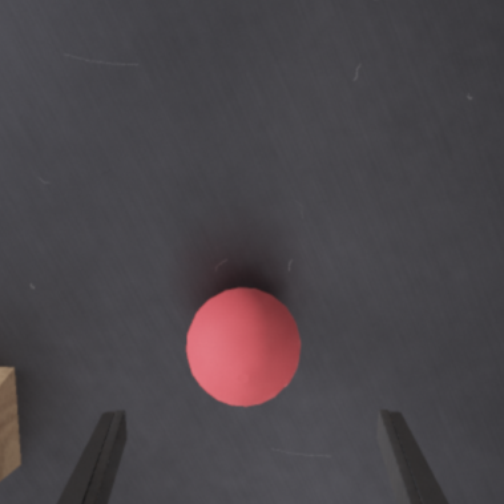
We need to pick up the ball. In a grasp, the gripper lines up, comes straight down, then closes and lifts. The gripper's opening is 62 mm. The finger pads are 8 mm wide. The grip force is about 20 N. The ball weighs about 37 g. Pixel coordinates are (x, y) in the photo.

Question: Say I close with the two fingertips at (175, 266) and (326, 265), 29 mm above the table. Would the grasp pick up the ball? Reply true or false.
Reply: false
